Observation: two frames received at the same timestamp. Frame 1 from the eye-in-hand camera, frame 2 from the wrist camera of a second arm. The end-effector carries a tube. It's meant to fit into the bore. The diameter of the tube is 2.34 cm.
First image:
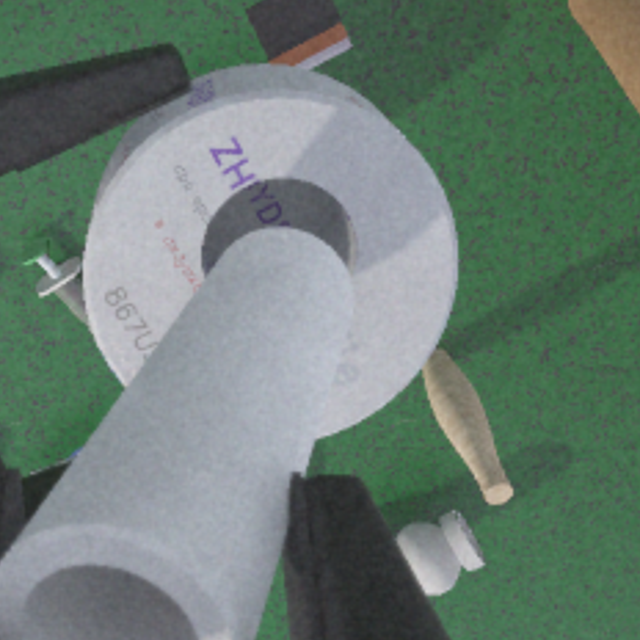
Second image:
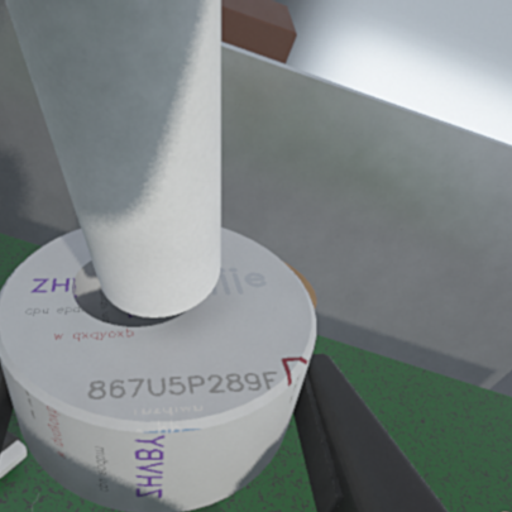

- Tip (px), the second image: (158, 266)
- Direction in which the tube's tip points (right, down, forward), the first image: [0.25, -0.43, 0.87]
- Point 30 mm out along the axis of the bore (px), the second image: (133, 137)
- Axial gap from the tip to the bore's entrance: 6.1 mm
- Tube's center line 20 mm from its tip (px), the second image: (145, 184)
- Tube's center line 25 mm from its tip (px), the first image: (251, 358)
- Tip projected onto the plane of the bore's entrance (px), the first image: (277, 284)
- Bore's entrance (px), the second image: (135, 284)
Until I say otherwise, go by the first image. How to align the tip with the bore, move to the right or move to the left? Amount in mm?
Right, 1.7 mm
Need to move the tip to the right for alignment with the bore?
Yes
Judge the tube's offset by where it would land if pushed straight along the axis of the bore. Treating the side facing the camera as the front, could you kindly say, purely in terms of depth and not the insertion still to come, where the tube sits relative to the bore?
Behind it
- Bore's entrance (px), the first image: (279, 255)
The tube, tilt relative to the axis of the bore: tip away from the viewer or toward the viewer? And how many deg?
Away, 5.4°
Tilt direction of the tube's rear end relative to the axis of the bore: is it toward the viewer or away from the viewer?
Toward
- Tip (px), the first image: (280, 298)
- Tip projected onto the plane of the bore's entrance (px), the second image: (158, 291)
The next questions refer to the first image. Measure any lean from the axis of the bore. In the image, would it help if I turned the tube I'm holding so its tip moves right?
No
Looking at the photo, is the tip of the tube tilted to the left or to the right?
To the right.
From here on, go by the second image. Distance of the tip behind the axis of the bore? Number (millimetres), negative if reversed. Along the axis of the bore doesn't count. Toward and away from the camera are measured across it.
-2.4
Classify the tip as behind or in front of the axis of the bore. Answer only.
In front
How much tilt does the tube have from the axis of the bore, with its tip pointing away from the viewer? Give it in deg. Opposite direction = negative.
+13.6
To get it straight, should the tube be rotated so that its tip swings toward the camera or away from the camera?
Toward the camera
